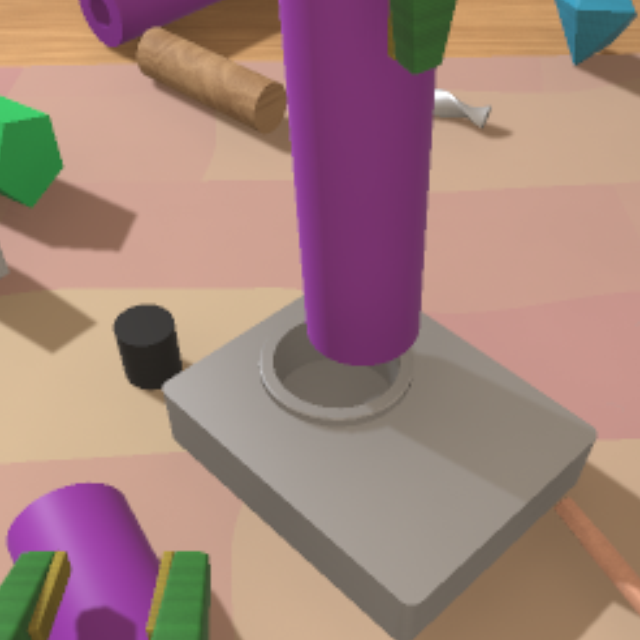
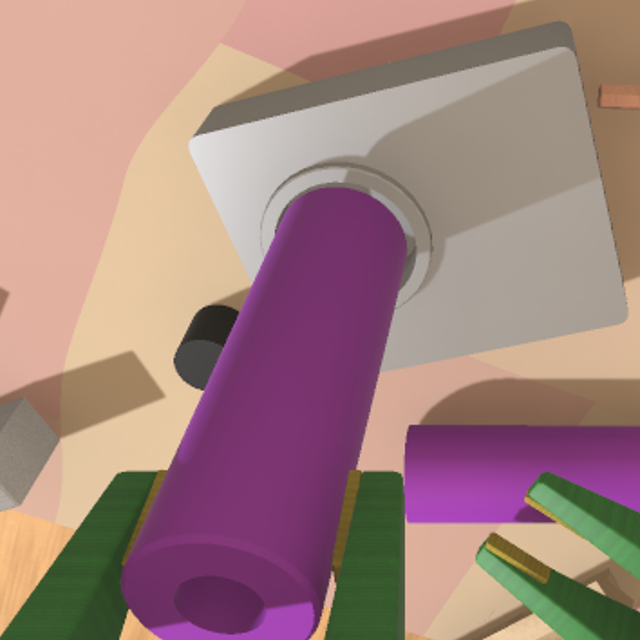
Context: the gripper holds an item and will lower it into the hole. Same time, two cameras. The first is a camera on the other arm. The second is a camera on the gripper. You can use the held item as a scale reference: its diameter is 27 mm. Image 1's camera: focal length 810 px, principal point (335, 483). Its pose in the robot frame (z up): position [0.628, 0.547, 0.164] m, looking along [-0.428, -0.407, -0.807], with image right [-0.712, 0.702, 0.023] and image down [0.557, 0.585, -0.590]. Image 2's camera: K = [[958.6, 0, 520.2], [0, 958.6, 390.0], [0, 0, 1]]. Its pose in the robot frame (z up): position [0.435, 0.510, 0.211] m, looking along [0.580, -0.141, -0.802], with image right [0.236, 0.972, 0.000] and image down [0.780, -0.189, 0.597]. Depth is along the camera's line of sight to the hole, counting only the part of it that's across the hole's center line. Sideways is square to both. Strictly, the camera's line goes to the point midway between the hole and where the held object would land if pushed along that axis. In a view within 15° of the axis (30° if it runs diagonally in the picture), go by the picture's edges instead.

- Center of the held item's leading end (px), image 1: (363, 325)
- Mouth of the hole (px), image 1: (336, 360)
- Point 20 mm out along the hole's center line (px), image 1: (338, 297)
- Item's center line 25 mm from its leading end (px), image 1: (362, 237)
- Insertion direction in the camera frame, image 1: [-0.02, 0.59, 0.81]
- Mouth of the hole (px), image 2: (346, 247)
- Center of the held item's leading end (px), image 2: (343, 244)
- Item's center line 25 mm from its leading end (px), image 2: (320, 312)
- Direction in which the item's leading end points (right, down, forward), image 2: [0.03, -0.63, 0.77]
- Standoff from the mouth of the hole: 10 mm
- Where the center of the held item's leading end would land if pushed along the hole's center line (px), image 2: (350, 222)
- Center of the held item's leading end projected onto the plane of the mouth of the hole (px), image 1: (361, 355)

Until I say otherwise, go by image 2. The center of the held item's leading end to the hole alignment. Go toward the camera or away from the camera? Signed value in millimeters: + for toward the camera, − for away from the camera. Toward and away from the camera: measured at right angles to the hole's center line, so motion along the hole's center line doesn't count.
-6

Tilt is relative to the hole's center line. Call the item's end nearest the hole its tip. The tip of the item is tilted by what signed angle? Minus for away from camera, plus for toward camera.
+3.3°

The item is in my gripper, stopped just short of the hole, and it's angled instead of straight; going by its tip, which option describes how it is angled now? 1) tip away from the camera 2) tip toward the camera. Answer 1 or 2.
2

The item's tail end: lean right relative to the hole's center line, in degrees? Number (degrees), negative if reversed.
-0.8

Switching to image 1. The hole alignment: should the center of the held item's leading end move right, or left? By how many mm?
Left, 6 mm
